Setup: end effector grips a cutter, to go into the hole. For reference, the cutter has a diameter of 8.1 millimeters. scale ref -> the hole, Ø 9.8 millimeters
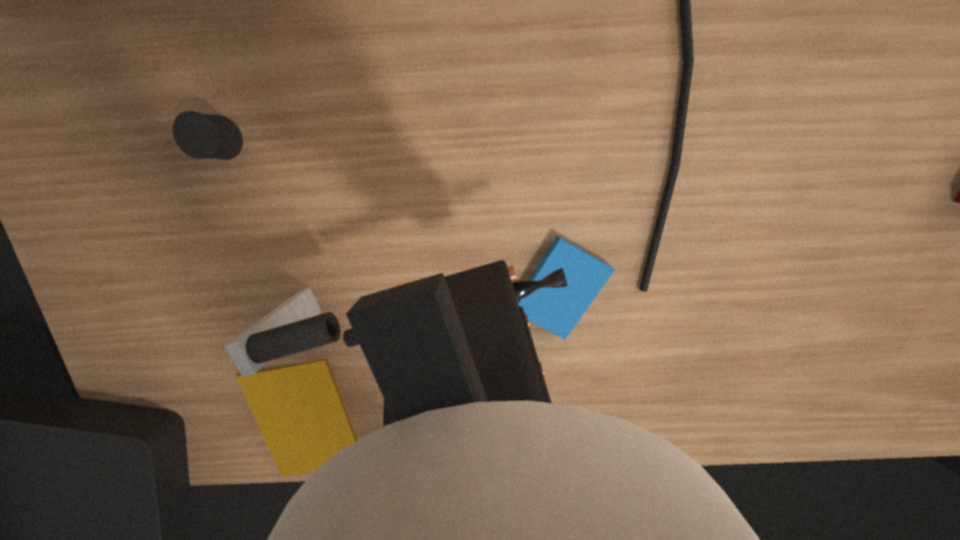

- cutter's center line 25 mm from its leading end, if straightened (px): (399, 323)

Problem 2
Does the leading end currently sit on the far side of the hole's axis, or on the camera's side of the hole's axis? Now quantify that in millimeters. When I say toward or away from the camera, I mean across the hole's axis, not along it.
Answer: 7 mm to the camera's side

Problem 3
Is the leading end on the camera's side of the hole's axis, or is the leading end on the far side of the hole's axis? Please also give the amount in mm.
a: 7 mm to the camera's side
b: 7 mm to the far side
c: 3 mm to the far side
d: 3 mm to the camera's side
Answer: a
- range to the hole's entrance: 18.0 cm

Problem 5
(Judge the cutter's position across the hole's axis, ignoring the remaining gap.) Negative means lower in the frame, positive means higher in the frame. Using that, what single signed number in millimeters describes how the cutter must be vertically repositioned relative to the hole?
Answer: +7 mm

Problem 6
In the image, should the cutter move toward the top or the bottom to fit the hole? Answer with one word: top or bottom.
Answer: top
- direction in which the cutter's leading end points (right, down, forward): [-0.96, 0.28, 0.08]
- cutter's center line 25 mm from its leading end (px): (399, 323)
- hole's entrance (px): (332, 326)
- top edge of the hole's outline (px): (329, 316)
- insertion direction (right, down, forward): [-0.96, 0.28, 0.08]
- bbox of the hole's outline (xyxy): [326, 316, 338, 337]
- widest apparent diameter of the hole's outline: 21 px
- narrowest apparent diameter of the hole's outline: 11 px

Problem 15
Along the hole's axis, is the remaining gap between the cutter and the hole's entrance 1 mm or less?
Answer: no
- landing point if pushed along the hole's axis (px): (328, 344)
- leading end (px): (346, 338)
